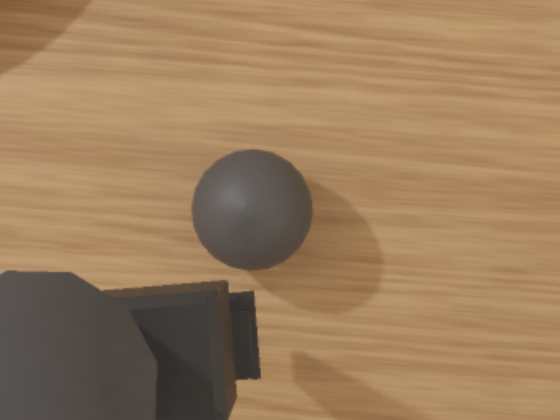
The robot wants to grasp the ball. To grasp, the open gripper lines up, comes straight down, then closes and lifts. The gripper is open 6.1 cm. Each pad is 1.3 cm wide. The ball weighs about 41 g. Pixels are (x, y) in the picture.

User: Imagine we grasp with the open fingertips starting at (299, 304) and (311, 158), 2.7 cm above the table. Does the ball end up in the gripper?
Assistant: No.
